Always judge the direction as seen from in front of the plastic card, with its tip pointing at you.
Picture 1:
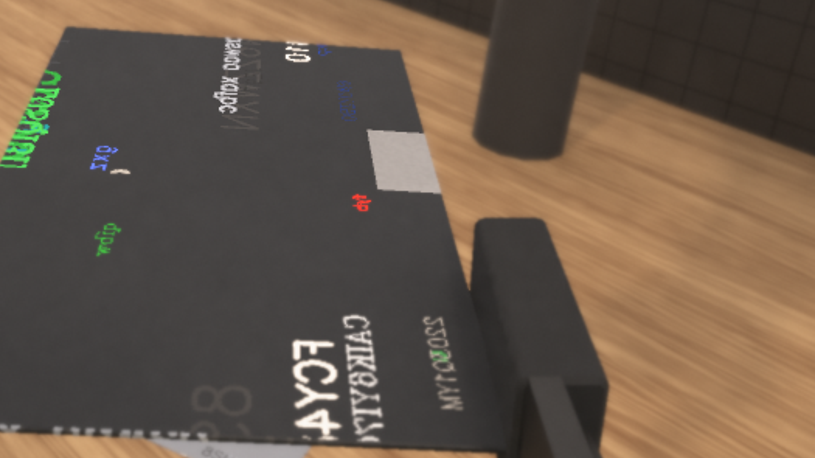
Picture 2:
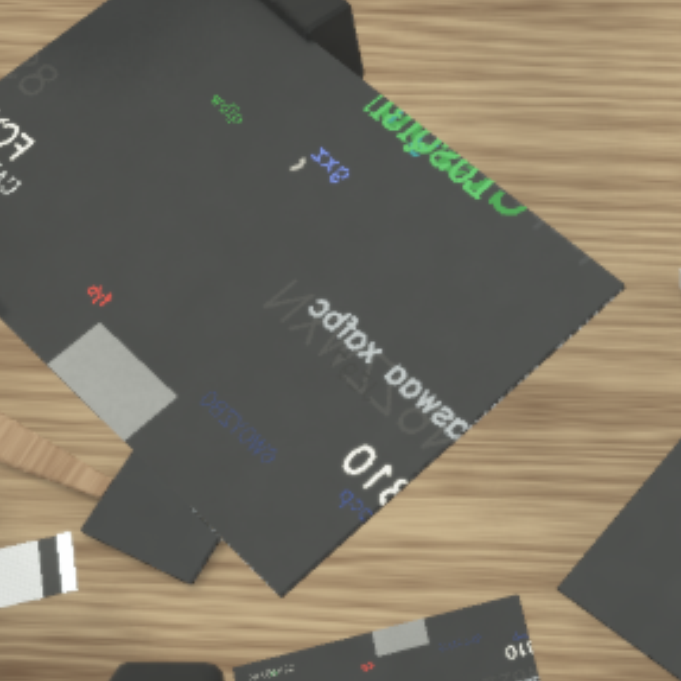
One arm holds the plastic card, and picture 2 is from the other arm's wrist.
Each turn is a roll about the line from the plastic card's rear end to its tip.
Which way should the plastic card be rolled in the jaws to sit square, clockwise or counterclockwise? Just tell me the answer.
Clockwise

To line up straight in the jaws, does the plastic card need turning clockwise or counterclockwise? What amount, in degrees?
Clockwise, 6°
